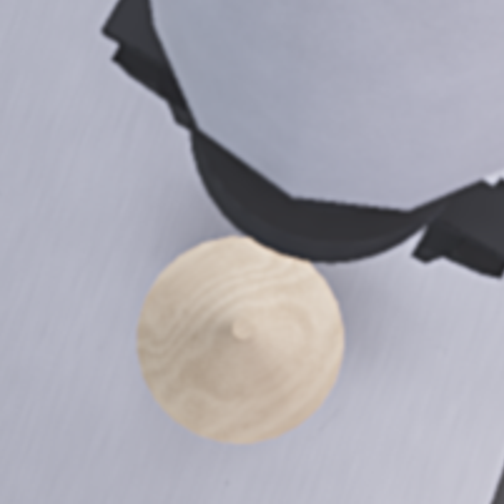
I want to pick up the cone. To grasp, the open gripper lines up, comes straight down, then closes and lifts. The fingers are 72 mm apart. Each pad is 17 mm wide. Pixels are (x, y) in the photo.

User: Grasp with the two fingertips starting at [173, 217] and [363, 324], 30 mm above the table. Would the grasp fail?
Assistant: Yes.
